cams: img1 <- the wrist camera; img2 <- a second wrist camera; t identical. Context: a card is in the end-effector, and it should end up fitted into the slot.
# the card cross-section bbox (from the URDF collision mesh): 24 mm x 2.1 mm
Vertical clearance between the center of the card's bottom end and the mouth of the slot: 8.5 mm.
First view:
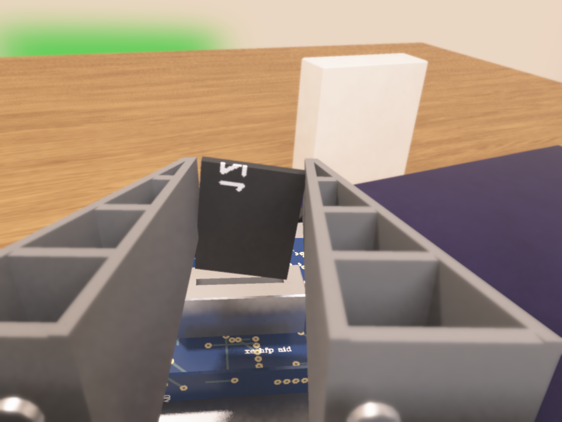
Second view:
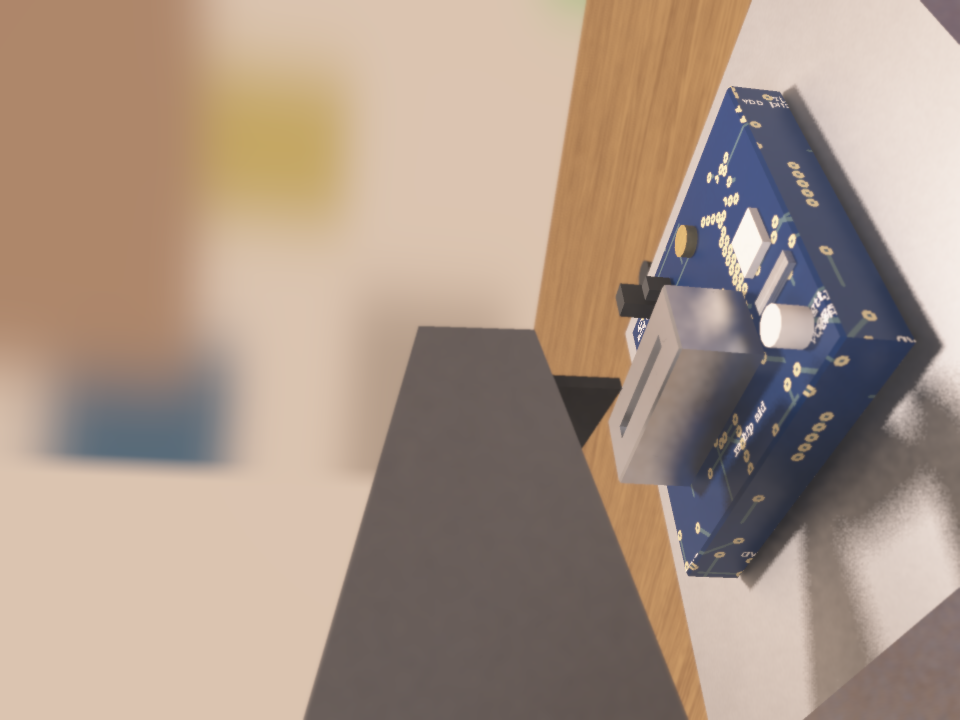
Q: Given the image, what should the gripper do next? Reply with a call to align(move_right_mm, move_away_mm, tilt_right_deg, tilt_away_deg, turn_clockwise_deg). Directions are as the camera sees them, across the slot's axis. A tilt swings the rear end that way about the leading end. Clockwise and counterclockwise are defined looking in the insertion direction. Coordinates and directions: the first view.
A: align(-0.2, 7.4, -4, 4, -9)
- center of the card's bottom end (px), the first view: (241, 272)
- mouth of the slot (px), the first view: (240, 280)
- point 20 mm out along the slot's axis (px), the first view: (242, 220)
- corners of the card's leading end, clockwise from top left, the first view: (196, 264), (286, 275), (286, 280), (194, 269)
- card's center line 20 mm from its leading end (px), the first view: (249, 209)
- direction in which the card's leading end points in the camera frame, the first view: [-0.14, 0.82, 0.55]
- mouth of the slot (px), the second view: (639, 389)
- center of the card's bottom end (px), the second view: (596, 421)
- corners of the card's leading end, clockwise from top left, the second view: (620, 377), (623, 389), (575, 459), (574, 448)
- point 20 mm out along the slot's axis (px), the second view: (526, 382)
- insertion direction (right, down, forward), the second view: [0.99, 0.07, 0.12]
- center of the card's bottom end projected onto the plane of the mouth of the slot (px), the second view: (645, 424)
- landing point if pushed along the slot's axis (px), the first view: (240, 297)
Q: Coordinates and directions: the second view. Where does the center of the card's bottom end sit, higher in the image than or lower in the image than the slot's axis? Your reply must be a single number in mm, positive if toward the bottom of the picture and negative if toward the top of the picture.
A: 5.9
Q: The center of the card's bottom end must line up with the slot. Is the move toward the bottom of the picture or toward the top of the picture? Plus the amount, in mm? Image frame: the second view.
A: 5.9 mm up
